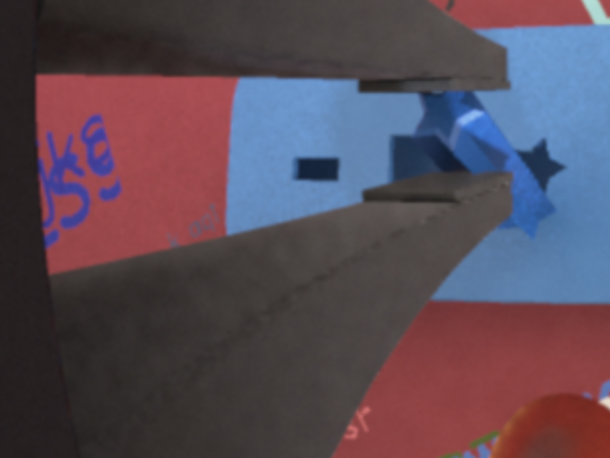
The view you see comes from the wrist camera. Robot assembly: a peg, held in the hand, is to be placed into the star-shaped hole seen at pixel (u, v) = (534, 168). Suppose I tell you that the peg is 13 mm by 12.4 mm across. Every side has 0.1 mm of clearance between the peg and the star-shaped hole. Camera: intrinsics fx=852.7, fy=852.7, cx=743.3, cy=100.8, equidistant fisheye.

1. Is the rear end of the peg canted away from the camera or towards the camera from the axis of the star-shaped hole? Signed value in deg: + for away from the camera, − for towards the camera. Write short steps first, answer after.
Tip at [527, 212]
50 mm back along its center line: [446, 114]
If it were straight, that would be at [442, 193]
The difference has a component of 24.3 px away from the camera
At about 5.83 px/mm, that's 24.3 / 5.83 = 4.2 mm
Its rear end leans asin(4.2 / 50) = 5° that way, so its tip points towards the camera
So: 5
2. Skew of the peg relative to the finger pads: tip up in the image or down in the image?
Down
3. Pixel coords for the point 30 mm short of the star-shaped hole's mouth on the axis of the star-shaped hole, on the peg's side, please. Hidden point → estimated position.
[493, 150]
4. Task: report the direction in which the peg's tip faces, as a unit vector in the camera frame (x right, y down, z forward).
[0.03, 0.43, 0.90]
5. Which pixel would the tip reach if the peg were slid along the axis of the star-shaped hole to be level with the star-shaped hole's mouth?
[532, 213]
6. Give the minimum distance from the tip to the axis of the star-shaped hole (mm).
9.9 mm
